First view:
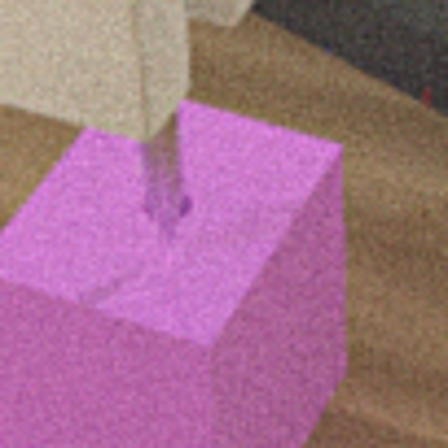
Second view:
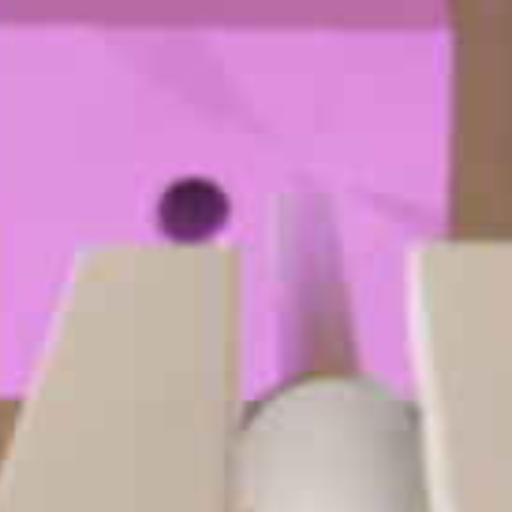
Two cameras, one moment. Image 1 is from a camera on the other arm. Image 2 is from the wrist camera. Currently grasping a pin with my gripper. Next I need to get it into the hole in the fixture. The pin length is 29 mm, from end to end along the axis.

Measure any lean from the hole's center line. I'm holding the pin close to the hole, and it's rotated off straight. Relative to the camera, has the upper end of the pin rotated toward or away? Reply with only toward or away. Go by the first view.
toward
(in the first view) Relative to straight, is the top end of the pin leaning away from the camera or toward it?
It leans 1.6 degrees toward the camera.
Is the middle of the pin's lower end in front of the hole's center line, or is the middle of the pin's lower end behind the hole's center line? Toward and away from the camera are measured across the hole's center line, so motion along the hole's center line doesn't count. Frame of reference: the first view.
in front
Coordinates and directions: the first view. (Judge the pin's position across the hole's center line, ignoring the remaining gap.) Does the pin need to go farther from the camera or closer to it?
Farther from the camera, by 5.8 mm.
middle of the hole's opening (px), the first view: (167, 201)
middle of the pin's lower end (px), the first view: (168, 240)
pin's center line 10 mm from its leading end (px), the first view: (159, 140)
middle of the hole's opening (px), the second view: (194, 214)
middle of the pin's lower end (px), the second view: (297, 173)
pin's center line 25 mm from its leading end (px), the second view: (326, 416)
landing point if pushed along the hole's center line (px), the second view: (297, 163)
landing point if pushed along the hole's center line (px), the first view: (169, 253)
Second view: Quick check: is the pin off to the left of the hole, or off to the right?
It's off to the right.
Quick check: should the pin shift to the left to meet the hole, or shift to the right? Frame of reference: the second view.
It should shift to the left.
